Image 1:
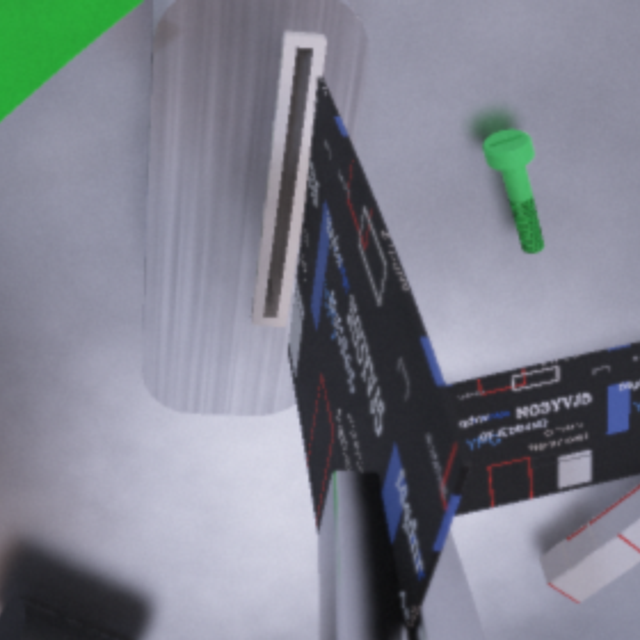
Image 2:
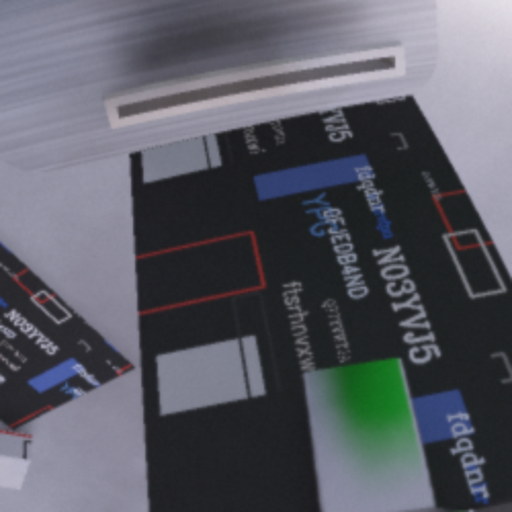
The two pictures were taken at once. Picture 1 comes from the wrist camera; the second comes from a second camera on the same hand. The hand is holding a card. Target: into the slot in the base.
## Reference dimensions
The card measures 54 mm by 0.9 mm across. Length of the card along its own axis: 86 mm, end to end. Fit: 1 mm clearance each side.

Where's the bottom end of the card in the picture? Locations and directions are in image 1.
[304, 224]

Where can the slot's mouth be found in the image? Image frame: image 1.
[286, 192]

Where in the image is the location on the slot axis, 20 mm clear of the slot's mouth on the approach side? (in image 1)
[300, 248]

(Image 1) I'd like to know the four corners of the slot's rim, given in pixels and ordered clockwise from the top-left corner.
[296, 47], [313, 48], [277, 318], [262, 317]

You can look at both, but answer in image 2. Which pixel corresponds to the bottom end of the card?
[271, 122]

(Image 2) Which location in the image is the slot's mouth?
[257, 84]

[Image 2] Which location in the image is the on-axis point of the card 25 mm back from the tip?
[295, 201]

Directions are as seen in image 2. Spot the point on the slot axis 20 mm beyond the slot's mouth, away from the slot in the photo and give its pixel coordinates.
[273, 136]

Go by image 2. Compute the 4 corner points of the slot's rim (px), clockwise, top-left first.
[115, 106], [394, 55], [395, 68], [119, 118]

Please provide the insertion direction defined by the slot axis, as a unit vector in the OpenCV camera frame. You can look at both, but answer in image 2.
[-0.05, -0.79, 0.61]

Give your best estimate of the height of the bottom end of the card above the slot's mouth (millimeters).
12.8 mm

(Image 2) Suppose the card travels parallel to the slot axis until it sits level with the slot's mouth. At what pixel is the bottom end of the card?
[261, 89]

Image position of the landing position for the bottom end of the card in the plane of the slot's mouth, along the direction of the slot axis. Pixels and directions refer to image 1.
[295, 190]

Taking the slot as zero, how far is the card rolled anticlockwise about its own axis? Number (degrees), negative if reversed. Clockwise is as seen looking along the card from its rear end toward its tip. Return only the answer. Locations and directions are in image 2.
2

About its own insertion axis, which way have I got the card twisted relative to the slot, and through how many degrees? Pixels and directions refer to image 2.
Counterclockwise, through 2 degrees.

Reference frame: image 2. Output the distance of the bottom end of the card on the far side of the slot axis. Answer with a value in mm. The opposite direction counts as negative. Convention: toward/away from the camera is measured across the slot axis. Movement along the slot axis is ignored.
1.5

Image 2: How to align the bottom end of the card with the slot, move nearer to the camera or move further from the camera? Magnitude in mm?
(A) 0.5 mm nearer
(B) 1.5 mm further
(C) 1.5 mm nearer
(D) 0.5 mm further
C
